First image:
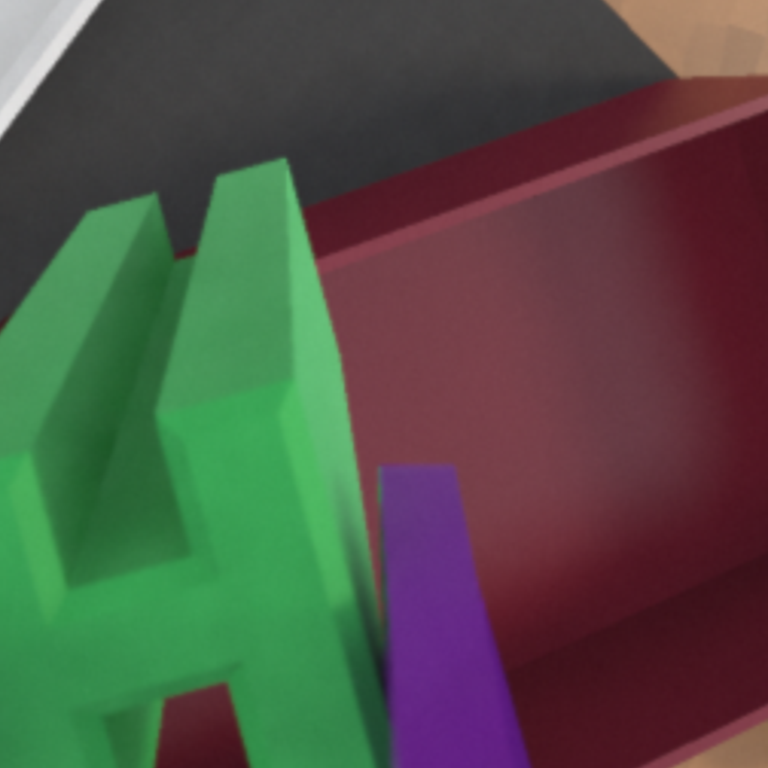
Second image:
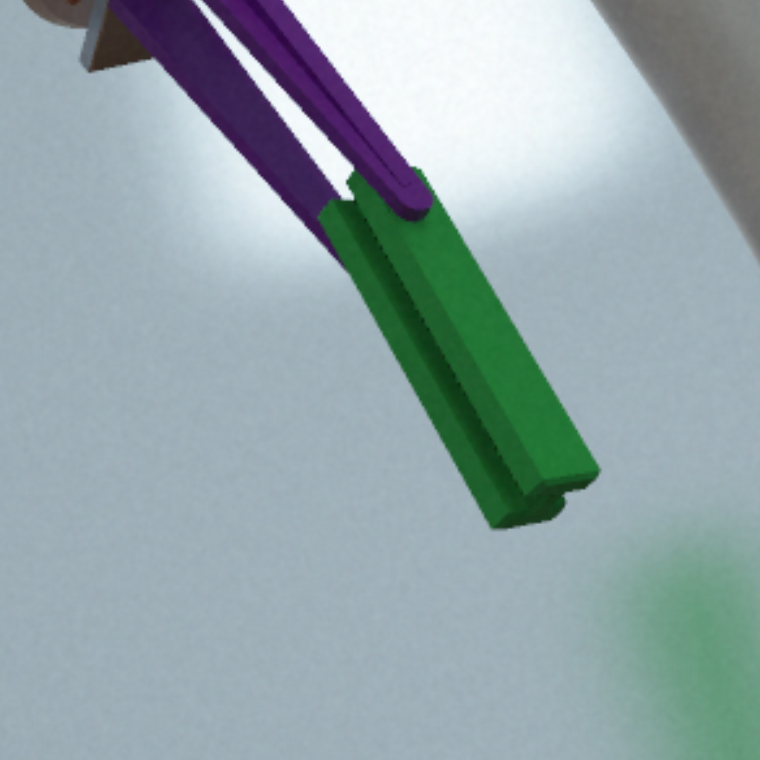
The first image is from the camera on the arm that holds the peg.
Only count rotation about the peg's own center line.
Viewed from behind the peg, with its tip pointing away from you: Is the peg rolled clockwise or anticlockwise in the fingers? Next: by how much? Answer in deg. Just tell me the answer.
14 deg anticlockwise
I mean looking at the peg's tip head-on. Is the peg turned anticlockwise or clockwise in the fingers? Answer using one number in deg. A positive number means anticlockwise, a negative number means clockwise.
-14
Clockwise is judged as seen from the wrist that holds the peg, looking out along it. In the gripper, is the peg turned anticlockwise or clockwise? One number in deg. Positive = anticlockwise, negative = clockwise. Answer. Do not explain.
14
